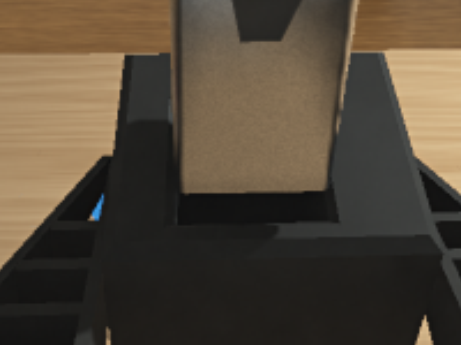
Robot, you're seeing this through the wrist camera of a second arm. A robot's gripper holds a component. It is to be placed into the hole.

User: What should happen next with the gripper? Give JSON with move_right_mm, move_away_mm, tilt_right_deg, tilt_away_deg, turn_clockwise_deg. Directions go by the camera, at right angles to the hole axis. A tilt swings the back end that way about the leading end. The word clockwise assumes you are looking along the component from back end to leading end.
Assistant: {"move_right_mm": 0.0, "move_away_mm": 0.0, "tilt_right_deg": 0, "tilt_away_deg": 0, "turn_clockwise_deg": 0}
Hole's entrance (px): (247, 155)
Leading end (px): (248, 131)
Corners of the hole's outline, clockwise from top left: (176, 102), (310, 101), (329, 216), (173, 219)
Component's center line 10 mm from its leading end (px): (251, 78)
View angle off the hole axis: 39.9°
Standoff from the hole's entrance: 5 mm
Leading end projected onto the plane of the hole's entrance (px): (247, 155)
